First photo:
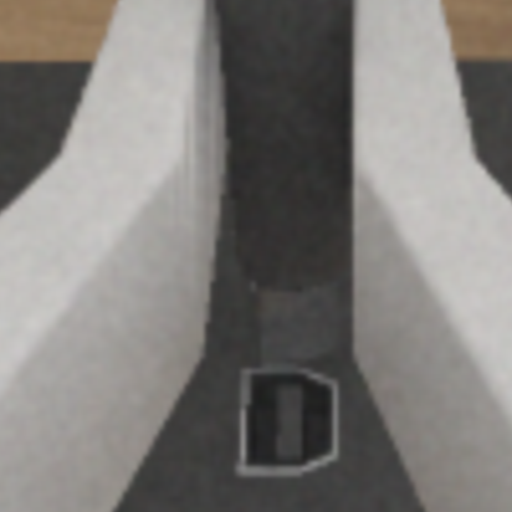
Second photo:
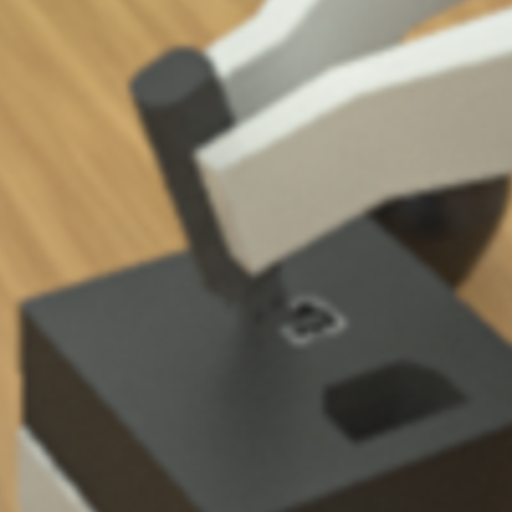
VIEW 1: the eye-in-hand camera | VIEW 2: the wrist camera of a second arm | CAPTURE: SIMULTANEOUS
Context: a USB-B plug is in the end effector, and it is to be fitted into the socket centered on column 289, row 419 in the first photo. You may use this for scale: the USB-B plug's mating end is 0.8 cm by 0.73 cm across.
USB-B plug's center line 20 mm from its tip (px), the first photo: (291, 176)
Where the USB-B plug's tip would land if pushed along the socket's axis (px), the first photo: (298, 331)
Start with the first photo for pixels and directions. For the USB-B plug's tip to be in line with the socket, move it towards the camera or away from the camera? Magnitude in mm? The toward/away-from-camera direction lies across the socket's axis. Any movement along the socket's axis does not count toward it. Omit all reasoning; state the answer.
7.9 mm towards
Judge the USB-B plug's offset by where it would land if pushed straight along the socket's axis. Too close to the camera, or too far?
Too far.
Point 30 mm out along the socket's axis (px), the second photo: (321, 157)
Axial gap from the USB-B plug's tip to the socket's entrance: 1.5 mm
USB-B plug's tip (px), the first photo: (297, 327)
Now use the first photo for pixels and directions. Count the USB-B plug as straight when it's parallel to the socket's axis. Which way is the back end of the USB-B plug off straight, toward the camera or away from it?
Away from the camera, by 20°.
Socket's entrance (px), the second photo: (306, 318)
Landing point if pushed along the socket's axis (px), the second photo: (260, 331)
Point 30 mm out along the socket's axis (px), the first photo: (270, 311)
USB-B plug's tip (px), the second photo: (261, 323)
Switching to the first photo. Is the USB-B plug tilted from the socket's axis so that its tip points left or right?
Left
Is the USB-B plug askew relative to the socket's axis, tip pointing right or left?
Left
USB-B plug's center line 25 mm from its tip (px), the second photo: (221, 211)
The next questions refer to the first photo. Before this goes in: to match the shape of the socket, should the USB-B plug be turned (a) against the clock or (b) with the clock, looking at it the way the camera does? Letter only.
b
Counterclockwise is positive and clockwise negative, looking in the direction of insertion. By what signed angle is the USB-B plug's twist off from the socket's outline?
+9°
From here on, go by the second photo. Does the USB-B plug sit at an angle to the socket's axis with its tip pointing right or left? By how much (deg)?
16° right
